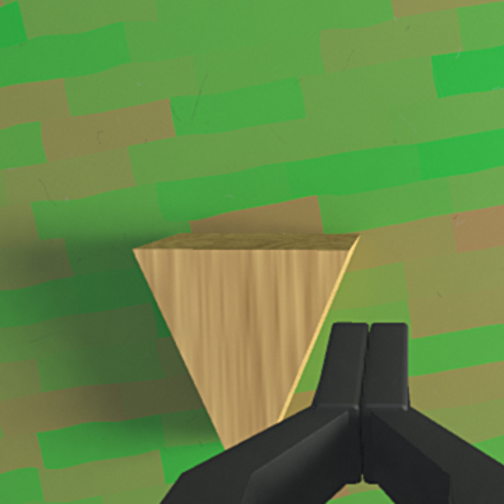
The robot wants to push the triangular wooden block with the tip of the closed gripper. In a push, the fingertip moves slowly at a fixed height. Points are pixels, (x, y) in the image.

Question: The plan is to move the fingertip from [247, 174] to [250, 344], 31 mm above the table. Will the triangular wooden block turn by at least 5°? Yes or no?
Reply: No
